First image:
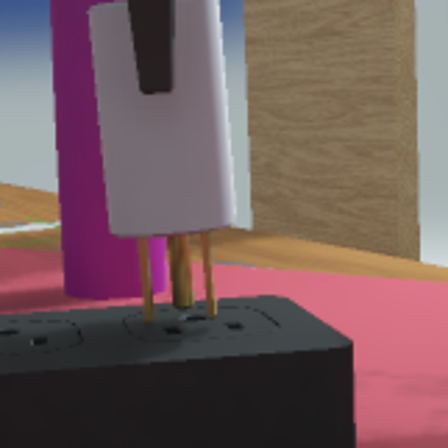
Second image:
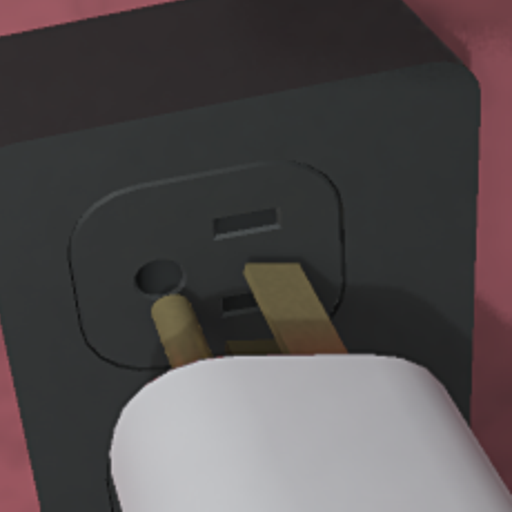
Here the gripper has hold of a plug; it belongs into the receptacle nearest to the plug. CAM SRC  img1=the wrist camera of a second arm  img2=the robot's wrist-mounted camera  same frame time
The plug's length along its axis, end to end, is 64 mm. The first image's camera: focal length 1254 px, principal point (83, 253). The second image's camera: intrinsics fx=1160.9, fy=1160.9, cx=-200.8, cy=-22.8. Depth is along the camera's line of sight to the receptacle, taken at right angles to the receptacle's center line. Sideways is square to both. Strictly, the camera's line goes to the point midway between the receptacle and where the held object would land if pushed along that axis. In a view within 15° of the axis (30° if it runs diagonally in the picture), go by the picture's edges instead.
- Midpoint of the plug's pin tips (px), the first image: (182, 312)
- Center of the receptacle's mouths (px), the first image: (198, 323)
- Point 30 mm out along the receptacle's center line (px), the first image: (192, 179)
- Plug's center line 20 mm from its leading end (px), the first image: (173, 217)
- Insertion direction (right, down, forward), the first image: [0.06, 0.99, 0.14]
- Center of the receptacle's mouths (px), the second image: (207, 271)
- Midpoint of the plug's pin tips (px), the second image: (217, 305)
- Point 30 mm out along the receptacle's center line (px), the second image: (301, 476)
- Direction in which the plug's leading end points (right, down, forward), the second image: [-0.02, -0.49, 0.87]
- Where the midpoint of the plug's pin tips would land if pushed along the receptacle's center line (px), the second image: (211, 291)
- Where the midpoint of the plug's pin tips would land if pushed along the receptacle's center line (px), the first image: (183, 324)
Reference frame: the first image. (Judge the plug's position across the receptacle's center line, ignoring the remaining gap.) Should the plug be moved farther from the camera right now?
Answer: Yes
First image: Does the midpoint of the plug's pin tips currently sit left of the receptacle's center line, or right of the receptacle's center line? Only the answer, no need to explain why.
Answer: Left
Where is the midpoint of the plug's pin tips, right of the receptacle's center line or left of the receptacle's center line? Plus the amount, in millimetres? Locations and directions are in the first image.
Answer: 3.3 mm left
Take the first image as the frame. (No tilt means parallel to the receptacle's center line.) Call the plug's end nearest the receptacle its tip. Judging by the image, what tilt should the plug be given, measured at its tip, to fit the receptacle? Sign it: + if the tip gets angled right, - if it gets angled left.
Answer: -2°
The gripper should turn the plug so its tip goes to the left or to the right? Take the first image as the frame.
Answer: So the tip goes to the left.
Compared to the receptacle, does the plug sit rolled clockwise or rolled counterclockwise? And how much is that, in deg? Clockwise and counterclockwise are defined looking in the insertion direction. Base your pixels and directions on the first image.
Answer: 14° clockwise
